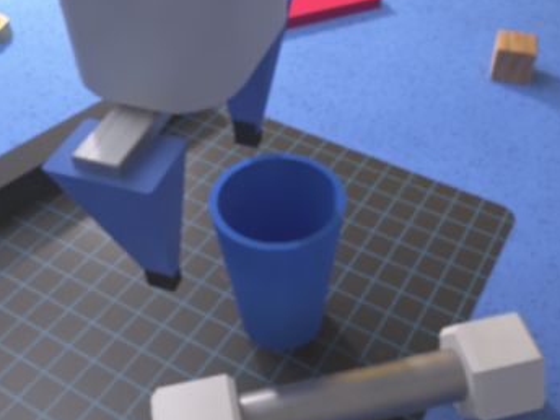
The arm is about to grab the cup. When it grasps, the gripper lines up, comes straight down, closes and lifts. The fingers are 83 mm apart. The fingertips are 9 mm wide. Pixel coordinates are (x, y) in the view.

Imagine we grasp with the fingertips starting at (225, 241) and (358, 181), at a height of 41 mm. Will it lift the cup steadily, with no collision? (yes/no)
no
